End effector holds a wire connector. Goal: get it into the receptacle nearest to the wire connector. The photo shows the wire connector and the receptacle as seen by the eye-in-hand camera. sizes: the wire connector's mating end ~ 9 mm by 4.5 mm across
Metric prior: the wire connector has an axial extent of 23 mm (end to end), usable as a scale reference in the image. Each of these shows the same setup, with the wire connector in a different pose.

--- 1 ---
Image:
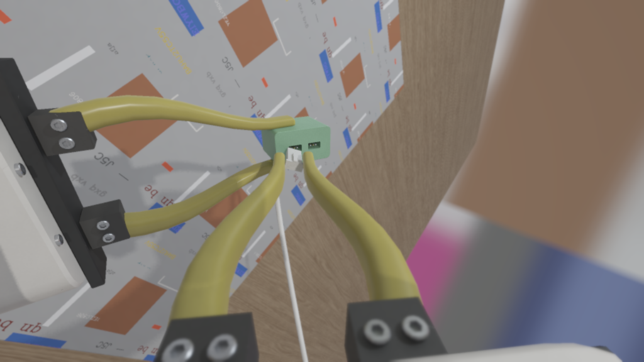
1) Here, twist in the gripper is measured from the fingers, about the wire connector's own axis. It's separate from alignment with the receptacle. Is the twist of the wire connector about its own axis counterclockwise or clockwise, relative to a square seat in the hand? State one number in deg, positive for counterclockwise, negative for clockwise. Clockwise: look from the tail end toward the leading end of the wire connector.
-18
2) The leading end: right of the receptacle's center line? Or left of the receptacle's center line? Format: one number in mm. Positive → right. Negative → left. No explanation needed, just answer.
-2.8
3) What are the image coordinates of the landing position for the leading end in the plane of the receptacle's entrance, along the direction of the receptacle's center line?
(291, 150)
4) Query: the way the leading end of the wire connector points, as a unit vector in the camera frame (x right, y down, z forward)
[-0.11, -0.45, 0.89]

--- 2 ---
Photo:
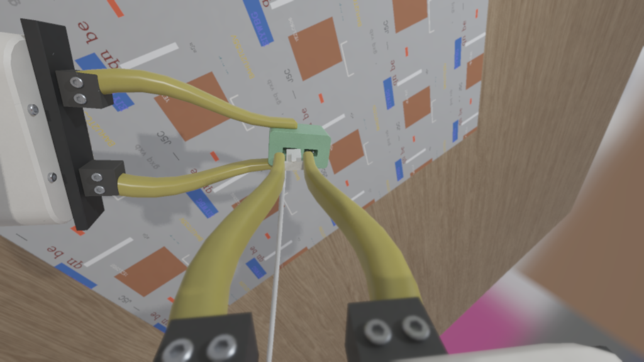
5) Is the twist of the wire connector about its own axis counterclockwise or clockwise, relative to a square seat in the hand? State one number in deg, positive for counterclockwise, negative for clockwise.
0
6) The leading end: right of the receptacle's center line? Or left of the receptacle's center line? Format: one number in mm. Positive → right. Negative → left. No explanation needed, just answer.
2.2
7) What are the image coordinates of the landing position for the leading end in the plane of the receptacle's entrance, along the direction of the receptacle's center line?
(293, 151)
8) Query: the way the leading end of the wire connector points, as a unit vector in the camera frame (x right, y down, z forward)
[-0.11, -0.45, 0.89]
